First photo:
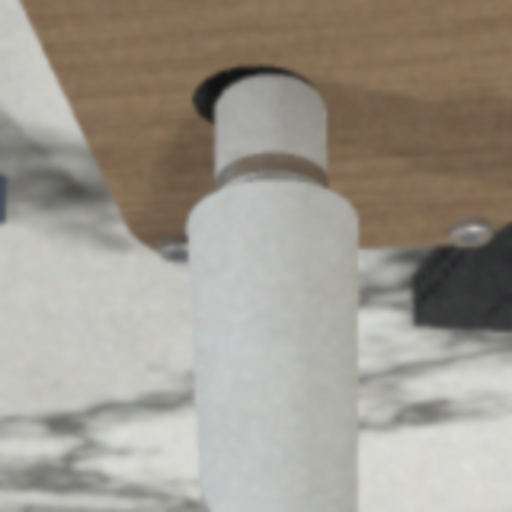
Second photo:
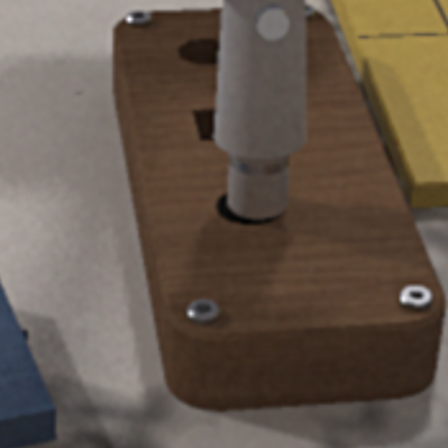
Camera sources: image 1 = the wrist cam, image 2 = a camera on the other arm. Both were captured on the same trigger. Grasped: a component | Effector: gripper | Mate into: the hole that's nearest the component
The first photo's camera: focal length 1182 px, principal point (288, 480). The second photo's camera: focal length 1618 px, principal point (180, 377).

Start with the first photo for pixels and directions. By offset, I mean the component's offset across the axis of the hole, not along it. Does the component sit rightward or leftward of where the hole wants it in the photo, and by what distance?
Rightward, 1.4 mm

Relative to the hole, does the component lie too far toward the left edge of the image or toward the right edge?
It lies too far toward the right edge.

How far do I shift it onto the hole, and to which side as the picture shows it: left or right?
1.4 mm to the left

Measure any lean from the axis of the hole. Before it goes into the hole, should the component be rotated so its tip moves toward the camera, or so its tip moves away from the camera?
It should be rotated so its tip moves toward the camera.

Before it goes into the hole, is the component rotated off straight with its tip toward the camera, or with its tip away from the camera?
It's rotated with its tip away from the camera.
